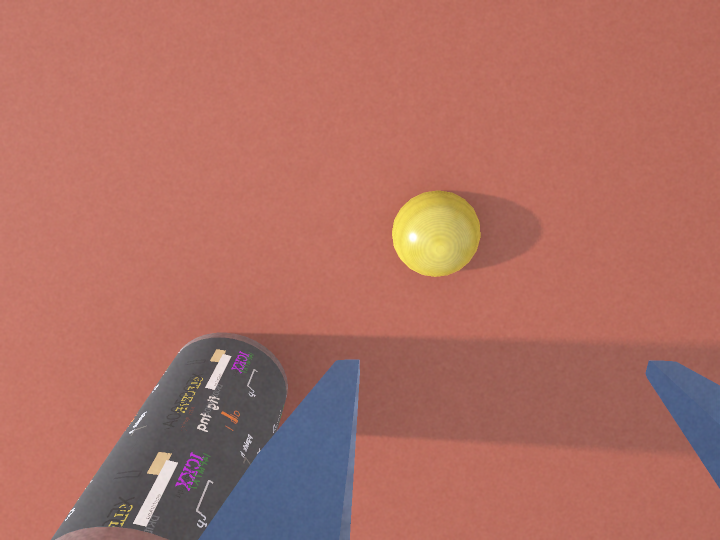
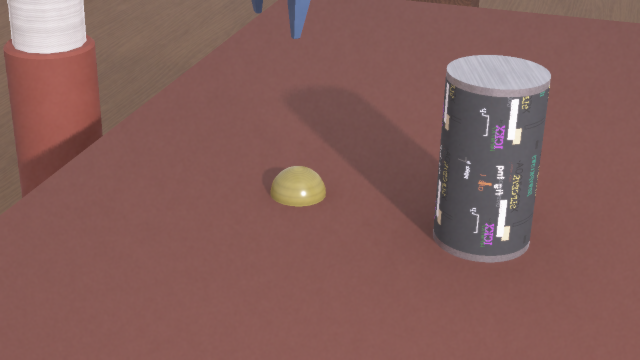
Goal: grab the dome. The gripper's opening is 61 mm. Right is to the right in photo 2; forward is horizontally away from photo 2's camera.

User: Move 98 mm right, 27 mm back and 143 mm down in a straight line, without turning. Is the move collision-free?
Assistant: No
